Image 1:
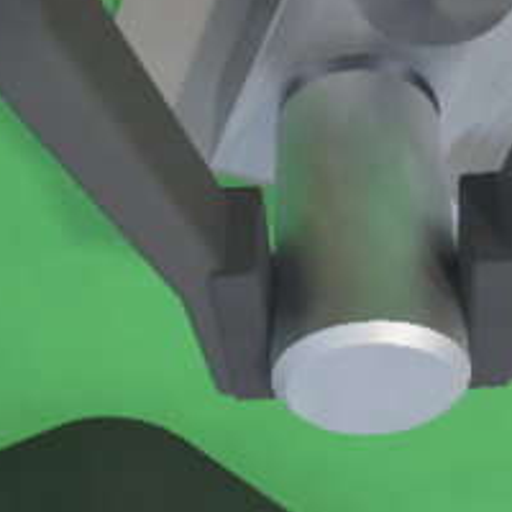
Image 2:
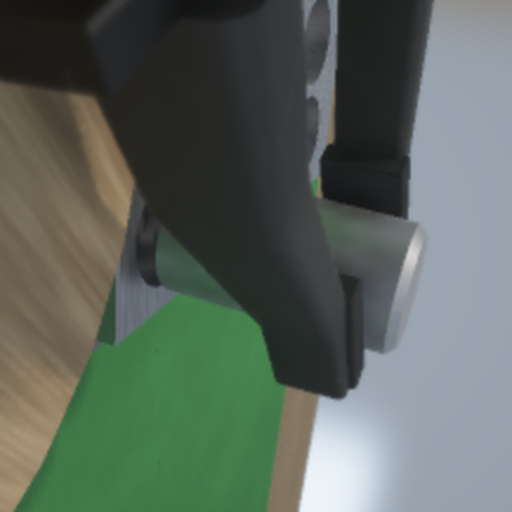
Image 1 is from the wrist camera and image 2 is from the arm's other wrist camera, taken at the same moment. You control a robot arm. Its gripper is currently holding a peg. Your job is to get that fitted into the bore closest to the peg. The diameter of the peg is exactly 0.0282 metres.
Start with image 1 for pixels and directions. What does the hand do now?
Swing the peg's tail end 3° toward the camera, pivoting on its tip. Move the peg 1.0 mm away from the camera. Then slide it straight in.
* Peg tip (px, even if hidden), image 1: (357, 125)
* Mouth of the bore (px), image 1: (358, 119)
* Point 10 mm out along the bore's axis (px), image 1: (361, 157)
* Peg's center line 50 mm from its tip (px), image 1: (370, 368)
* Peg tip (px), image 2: (178, 227)
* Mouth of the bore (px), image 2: (169, 226)
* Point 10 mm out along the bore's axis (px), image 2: (209, 236)
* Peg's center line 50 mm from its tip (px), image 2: (394, 286)
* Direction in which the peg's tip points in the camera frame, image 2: [-0.93, -0.25, 0.25]
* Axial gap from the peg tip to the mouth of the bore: 2.8 mm
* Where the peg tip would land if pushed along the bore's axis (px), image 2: (167, 224)
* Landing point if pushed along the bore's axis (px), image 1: (356, 114)
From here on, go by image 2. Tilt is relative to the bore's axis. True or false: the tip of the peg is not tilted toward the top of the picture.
False
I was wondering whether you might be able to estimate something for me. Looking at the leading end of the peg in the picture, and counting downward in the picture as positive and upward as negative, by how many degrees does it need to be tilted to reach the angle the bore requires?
+2°
